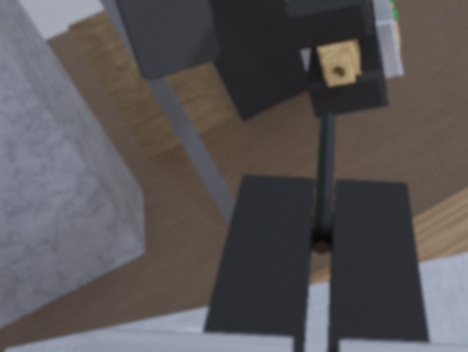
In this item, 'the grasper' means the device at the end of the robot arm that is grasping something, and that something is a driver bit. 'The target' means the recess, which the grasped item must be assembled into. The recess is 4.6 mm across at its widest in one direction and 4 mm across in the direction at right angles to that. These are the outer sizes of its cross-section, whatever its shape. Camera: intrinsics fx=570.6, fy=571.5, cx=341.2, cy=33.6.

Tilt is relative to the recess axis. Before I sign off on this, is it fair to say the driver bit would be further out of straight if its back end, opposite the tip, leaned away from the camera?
Yes

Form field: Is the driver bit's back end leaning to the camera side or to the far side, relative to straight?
The back end leans 5° to the far side.

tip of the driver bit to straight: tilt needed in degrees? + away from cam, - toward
+5°

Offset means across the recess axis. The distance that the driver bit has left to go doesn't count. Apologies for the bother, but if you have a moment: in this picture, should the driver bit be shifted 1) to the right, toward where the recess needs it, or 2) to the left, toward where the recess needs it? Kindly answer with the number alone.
1

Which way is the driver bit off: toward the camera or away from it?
Toward the camera, 0.8 mm.

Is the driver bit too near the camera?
Yes
